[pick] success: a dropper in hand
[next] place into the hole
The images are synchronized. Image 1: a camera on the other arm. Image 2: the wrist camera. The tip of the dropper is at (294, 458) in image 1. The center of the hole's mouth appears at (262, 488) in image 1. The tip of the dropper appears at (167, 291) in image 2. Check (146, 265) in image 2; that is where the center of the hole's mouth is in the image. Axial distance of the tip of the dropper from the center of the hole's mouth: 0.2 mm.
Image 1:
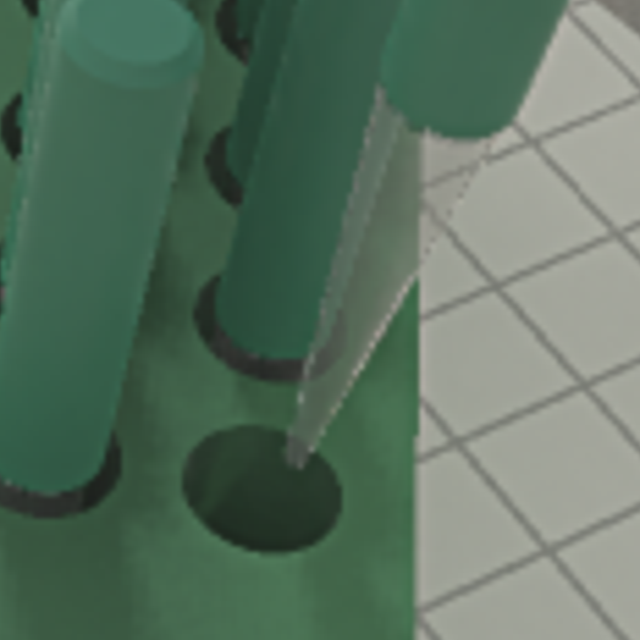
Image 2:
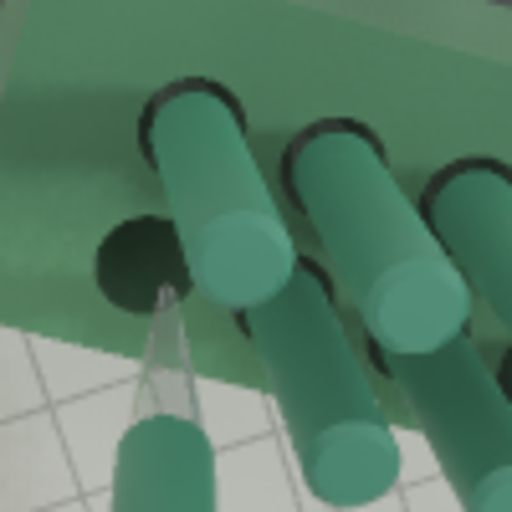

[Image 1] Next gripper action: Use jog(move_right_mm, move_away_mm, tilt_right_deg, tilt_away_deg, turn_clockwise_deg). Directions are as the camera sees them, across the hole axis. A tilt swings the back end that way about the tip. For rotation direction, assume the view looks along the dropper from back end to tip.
jog(-1.5, -3.4, -3, 5, 0)

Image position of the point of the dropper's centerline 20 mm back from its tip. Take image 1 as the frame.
(366, 286)

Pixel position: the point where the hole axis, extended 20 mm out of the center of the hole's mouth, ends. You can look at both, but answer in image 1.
(325, 293)

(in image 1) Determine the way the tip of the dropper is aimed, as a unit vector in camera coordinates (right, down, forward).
[-0.20, 0.47, 0.86]

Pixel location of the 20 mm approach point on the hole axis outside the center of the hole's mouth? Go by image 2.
(163, 339)

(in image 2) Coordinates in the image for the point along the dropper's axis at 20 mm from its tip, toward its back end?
(166, 366)

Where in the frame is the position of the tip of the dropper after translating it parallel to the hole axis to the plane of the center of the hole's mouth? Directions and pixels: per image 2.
(167, 290)

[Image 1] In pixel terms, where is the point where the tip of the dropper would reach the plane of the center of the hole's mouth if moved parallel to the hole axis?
(293, 460)
